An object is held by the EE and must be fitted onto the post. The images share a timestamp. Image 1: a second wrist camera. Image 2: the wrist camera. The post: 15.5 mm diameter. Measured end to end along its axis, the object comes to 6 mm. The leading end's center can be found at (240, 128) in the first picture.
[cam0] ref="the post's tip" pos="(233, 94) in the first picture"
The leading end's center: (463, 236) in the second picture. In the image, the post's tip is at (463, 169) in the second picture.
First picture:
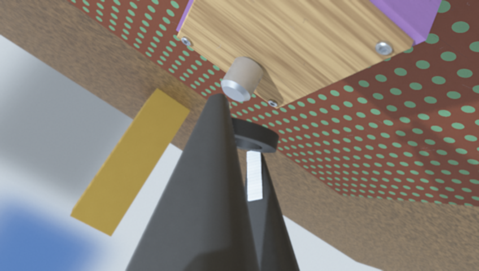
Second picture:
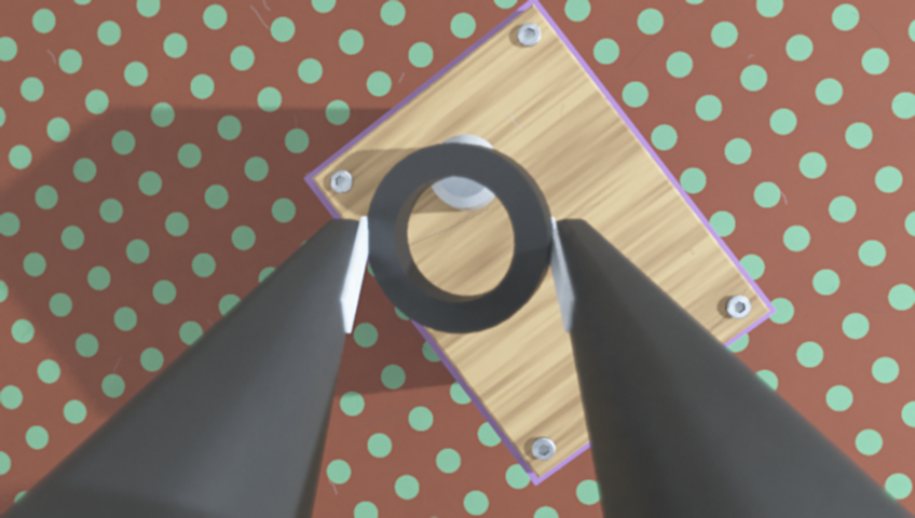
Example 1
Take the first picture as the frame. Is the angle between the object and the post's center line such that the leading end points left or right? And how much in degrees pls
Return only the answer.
Left, 15 deg
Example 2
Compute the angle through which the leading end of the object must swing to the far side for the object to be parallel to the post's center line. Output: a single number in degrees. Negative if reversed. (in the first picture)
+7
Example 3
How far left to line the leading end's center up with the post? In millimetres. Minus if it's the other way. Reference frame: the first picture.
+10.1
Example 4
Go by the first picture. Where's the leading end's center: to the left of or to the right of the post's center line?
Right
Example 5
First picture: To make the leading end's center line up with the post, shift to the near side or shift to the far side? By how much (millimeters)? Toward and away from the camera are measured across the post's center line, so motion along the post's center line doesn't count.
Far side, 9.8 mm
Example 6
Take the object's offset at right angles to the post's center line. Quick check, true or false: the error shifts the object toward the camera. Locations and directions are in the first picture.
True
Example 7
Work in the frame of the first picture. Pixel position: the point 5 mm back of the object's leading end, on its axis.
(237, 139)
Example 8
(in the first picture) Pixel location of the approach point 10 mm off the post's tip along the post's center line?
(223, 111)
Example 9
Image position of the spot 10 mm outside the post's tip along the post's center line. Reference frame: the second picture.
(461, 163)
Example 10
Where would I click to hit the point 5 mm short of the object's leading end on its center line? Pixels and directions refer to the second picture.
(454, 239)
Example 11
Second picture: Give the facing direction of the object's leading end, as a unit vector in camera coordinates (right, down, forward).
[0.32, -0.15, 0.94]
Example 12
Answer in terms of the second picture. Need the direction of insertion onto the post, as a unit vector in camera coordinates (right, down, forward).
[0.07, -0.02, 1.00]
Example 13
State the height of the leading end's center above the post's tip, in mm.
16.2 mm
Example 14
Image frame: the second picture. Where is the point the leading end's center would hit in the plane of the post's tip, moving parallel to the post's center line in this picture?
(467, 237)
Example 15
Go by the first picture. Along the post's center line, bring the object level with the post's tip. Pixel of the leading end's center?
(257, 97)
